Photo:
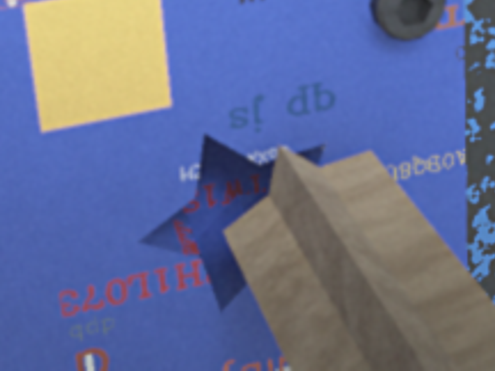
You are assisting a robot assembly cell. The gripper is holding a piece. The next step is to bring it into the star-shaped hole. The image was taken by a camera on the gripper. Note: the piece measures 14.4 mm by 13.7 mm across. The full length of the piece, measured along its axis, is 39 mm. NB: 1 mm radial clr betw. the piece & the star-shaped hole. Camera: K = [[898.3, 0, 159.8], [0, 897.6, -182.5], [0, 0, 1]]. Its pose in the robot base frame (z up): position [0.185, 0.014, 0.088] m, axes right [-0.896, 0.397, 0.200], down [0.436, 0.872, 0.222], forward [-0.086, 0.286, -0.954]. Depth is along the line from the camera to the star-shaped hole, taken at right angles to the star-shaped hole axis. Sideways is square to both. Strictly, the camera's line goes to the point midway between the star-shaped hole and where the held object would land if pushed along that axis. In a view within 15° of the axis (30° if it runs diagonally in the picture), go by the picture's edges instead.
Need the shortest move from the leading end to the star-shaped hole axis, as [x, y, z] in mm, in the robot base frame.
[5.0, -1.6, 0.0]
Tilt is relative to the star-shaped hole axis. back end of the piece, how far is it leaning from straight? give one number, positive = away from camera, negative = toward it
+4°
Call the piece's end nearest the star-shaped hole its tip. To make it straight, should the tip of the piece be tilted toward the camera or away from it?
The tip should be tilted 4° away from the camera.
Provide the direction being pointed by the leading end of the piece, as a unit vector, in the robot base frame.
[0.05, -0.06, -1.00]
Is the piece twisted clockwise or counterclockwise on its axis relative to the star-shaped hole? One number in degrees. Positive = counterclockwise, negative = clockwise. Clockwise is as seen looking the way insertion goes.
-1
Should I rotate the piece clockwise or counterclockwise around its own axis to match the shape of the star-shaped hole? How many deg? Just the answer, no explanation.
1° counterclockwise
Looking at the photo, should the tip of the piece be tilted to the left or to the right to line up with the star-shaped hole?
To the right.
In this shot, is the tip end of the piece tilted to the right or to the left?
It's tilted to the left.
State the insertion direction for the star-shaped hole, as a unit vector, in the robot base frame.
[0.00, 0.00, -1.00]
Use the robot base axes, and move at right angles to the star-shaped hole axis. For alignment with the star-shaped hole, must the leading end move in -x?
No
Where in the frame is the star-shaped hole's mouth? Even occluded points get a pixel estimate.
[245, 218]
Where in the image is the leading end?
[306, 210]
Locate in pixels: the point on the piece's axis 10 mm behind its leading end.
[360, 296]
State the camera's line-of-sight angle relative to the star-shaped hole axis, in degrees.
40
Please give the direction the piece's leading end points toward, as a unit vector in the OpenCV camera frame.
[-0.26, -0.25, 0.93]
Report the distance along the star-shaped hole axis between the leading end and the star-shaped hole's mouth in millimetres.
0.7 mm
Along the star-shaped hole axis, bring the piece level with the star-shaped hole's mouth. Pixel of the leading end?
[303, 204]
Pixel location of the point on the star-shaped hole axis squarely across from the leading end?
[247, 223]
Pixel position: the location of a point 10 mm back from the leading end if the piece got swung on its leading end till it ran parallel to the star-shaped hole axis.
[353, 294]
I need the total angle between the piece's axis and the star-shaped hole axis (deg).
4
